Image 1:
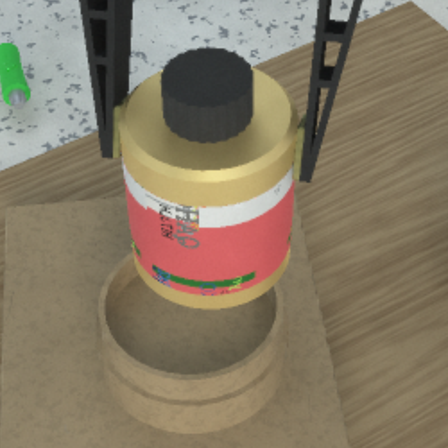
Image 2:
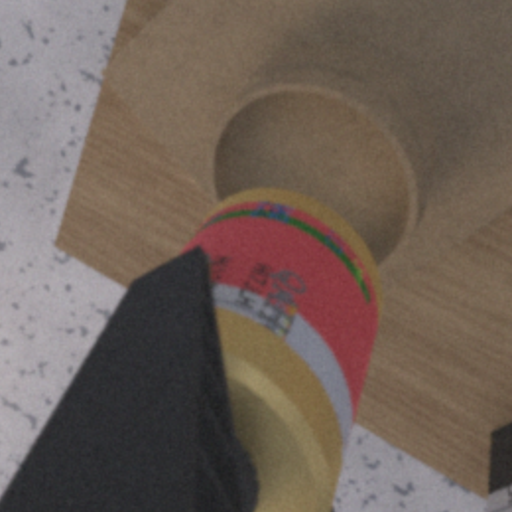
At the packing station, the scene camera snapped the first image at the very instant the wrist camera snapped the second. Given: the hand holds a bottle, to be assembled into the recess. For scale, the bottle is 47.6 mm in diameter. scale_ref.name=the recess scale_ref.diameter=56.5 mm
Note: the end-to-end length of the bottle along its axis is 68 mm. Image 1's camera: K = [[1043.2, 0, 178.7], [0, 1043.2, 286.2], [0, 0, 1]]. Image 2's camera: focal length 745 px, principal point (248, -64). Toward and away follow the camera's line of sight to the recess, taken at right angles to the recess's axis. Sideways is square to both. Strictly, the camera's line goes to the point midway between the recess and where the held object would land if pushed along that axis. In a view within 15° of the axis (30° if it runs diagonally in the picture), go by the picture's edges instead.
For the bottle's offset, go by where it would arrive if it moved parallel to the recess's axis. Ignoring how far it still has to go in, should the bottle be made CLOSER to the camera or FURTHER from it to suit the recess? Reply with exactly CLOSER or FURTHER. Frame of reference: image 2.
CLOSER

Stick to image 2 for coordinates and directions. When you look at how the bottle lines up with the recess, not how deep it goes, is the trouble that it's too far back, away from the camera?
Yes

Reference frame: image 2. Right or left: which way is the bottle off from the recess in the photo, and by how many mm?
Right, 5.2 mm
